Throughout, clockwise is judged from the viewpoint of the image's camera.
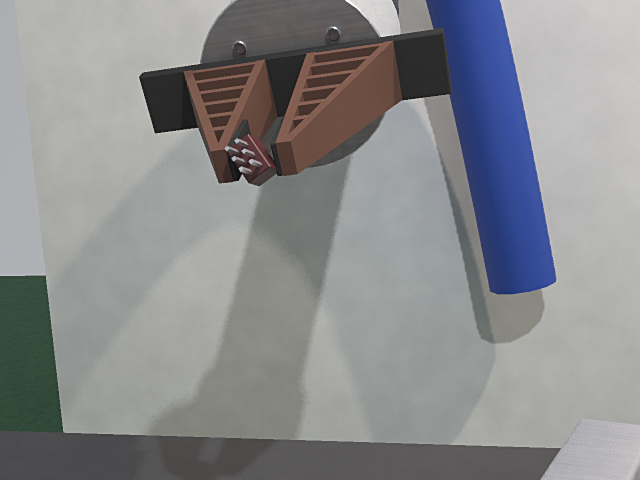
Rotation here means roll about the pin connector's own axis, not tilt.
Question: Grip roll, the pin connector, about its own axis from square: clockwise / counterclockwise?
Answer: counterclockwise
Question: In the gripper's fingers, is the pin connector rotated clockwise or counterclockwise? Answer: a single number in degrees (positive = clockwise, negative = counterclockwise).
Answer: -30
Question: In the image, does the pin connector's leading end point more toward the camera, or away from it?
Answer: toward
